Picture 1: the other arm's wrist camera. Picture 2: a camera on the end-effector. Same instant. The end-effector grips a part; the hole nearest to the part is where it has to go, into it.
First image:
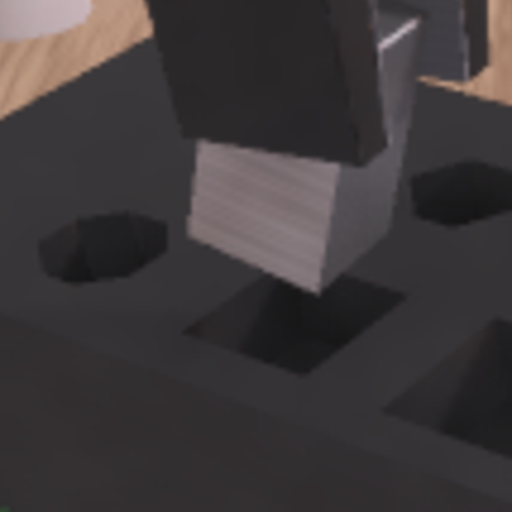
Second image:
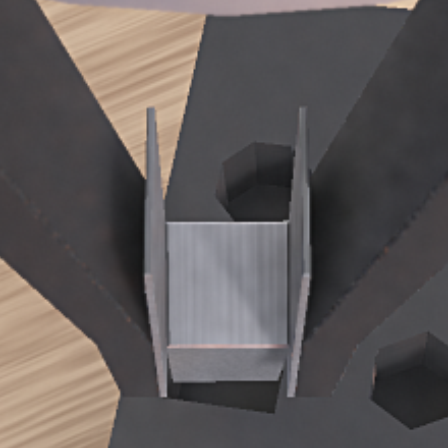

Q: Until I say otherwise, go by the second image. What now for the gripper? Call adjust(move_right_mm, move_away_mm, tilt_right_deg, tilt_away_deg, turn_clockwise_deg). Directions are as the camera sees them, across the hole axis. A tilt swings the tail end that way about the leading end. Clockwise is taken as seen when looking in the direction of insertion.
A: adjust(0.0, 1.2, -3, 17, 11)
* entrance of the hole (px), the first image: [296, 313]
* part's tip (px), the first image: [290, 236]
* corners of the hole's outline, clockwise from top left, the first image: [180, 332], [289, 256], [410, 295], [304, 377]
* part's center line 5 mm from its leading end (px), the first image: [295, 200]
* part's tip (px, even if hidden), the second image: [224, 328]
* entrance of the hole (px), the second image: [228, 353]
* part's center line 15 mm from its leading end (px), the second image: [226, 308]
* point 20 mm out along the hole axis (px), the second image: [217, 291]
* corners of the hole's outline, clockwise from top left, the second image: [184, 294], [295, 309], [274, 413], [162, 397]
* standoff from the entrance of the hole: 10.7 mm
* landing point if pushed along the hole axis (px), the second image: [230, 359]
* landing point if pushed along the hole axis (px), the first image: [306, 314]
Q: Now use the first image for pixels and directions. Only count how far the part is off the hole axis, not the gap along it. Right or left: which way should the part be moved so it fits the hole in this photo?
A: left
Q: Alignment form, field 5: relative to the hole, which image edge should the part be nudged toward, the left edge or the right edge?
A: Left edge
